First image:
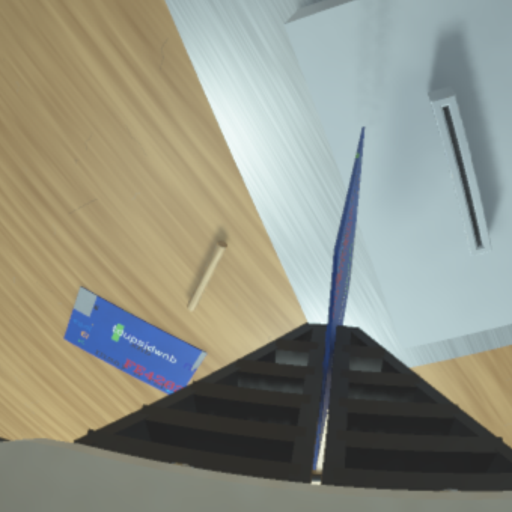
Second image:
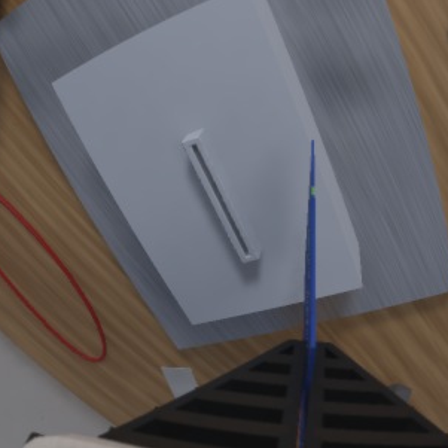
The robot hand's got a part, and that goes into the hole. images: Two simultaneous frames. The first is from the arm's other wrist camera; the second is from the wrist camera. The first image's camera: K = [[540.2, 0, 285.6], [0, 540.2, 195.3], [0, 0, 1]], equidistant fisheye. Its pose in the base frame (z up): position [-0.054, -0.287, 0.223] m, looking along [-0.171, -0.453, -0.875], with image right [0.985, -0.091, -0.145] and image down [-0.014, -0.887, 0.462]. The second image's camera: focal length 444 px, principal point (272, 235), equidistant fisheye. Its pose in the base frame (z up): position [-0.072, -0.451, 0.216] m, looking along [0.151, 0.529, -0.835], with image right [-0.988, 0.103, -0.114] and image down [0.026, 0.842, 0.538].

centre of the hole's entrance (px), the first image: (465, 181)
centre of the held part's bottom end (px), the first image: (356, 207)
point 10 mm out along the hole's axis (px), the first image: (469, 195)
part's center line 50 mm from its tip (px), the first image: (342, 283)
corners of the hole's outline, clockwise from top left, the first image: (442, 108), (448, 106), (482, 245), (477, 247)
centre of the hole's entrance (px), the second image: (221, 204)
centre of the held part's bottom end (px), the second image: (309, 203)
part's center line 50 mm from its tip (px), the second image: (308, 302)
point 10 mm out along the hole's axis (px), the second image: (216, 216)
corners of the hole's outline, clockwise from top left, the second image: (191, 147), (195, 146), (249, 255), (245, 256)
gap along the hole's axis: 9.5 mm
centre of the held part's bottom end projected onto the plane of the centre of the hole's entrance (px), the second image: (310, 192)
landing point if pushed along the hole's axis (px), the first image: (357, 193)

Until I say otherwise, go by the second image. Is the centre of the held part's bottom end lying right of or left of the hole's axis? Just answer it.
right

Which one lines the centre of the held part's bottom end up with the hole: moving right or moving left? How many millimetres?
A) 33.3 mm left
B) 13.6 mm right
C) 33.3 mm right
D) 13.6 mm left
A

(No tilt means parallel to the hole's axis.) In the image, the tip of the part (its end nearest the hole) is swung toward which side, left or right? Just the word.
left

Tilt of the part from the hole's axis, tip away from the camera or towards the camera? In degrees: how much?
towards, 6 degrees

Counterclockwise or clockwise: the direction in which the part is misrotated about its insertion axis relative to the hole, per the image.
clockwise

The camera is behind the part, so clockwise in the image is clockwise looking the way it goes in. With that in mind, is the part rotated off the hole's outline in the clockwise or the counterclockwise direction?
It's rotated off in the clockwise direction.

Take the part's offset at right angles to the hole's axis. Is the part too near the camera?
Yes

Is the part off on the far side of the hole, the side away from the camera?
No
